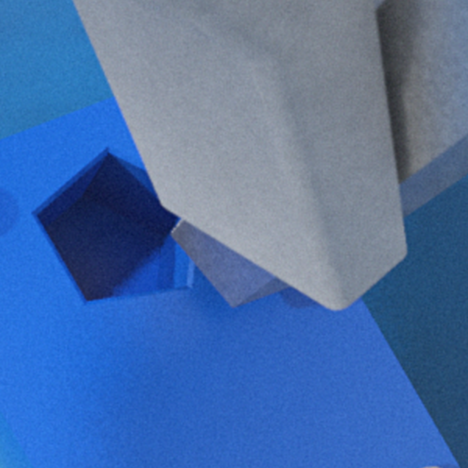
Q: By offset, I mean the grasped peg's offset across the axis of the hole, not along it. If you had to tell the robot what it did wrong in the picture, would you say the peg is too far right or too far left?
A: I'd say it's too far right.
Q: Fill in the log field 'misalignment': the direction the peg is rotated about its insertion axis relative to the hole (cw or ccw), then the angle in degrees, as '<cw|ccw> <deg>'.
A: ccw 10
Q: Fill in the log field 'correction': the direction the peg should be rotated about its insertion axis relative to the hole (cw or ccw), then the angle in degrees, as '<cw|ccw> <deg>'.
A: cw 10
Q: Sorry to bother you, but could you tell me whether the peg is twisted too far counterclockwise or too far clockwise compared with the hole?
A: Counterclockwise
